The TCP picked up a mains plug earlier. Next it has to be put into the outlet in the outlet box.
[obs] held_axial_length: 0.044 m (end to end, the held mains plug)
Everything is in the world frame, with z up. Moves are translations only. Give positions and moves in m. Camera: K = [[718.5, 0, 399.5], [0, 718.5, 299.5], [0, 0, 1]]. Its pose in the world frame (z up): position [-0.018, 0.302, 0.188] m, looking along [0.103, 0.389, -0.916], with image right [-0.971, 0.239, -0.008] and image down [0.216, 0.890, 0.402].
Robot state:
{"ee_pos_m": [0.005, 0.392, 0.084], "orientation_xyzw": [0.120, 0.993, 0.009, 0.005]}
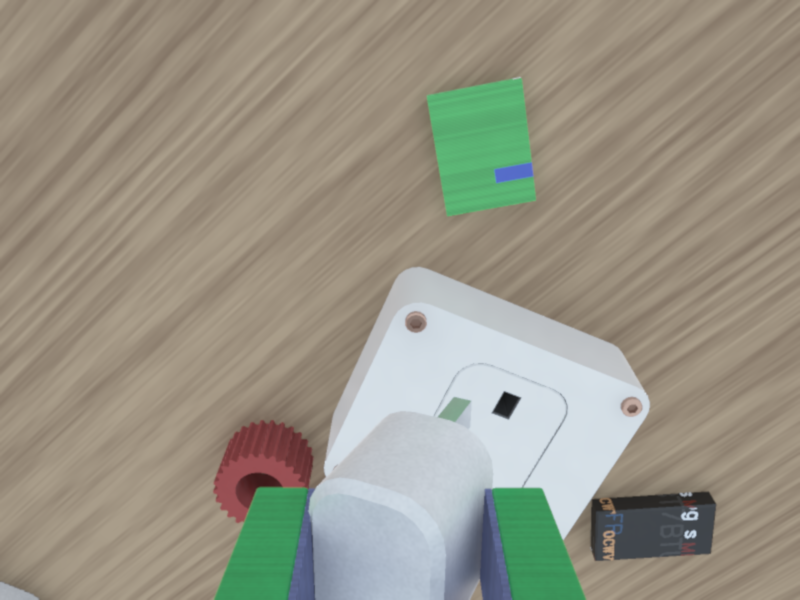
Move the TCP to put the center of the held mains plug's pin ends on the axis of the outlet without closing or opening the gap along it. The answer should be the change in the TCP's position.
[-0.006, 0.020, 0.000]

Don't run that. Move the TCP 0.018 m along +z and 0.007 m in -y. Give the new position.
[0.005, 0.385, 0.102]
